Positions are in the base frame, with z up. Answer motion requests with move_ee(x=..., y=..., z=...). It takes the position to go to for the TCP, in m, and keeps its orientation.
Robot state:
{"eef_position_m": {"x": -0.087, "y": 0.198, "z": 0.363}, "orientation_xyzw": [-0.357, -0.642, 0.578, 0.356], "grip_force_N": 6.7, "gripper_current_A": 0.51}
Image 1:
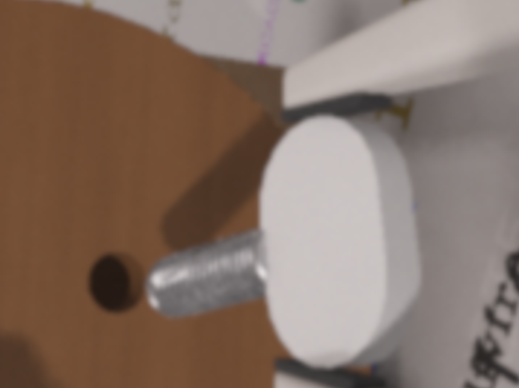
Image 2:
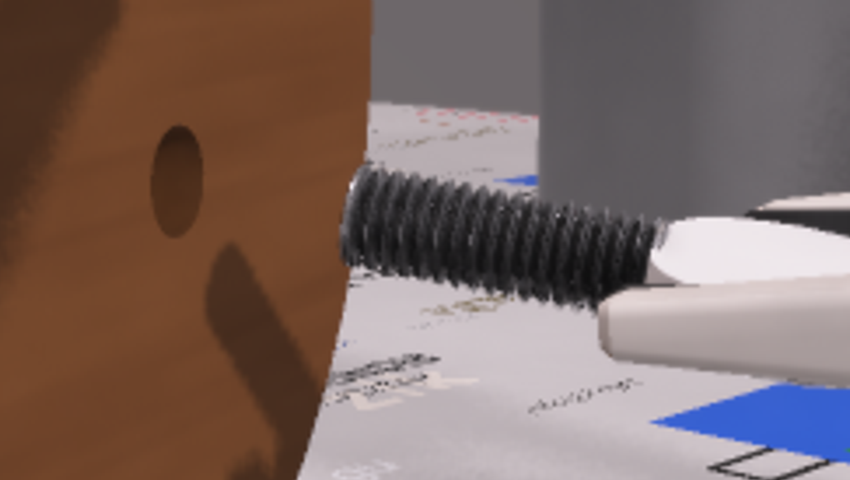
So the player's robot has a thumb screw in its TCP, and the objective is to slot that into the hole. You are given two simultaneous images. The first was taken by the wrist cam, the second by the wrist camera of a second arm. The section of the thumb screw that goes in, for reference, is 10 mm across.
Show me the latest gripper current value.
0.51 A
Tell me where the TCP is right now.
{"x": -0.087, "y": 0.198, "z": 0.363}
